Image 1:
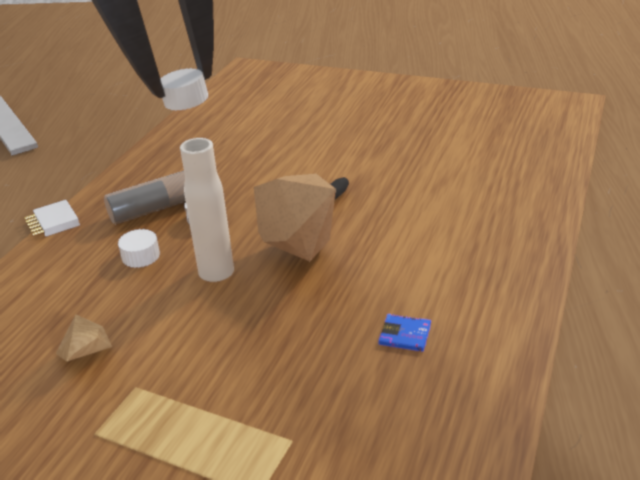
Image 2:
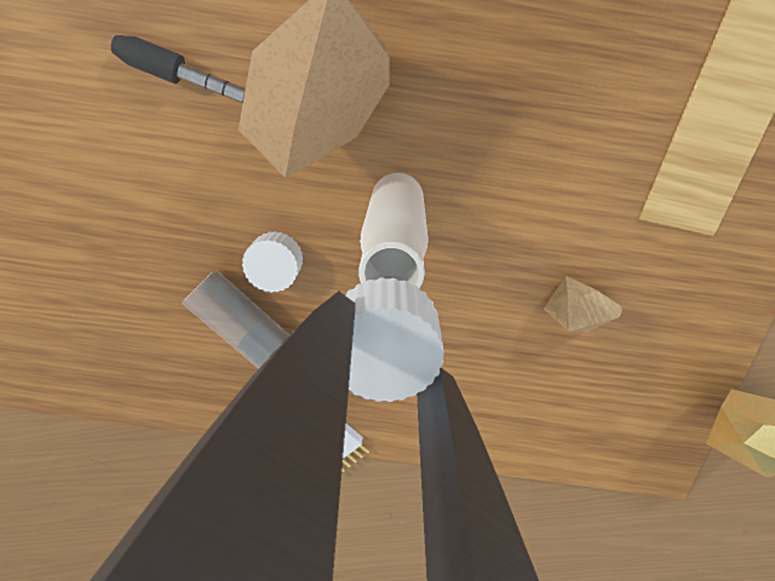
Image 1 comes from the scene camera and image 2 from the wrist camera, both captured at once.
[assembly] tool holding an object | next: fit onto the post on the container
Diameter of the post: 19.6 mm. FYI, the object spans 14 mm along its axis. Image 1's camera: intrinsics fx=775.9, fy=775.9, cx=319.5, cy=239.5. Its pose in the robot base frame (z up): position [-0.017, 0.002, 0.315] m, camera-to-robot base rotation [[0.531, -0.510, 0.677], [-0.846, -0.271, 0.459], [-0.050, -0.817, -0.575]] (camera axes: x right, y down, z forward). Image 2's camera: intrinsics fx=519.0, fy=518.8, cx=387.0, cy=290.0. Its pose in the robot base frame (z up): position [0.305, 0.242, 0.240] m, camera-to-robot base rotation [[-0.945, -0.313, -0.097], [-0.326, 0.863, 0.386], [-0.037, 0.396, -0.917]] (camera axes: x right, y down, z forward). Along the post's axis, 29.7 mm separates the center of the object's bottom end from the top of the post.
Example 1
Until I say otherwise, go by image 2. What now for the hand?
Swing the object's rear end 2.6° left and 5.9° to the near side, pivoting on its leading end. Move the object 1.8 mm to the near side. Then slide it straight on.
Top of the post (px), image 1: [196, 145]
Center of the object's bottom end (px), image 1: [186, 99]
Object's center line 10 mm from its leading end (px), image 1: [181, 84]
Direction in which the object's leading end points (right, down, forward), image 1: [0.16, 0.80, 0.58]
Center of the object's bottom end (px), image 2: [386, 324]
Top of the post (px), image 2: [391, 273]
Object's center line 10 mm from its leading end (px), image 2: [385, 347]
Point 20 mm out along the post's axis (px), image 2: [389, 301]
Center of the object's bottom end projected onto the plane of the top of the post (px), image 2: [389, 279]
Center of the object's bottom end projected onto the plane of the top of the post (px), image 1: [193, 144]
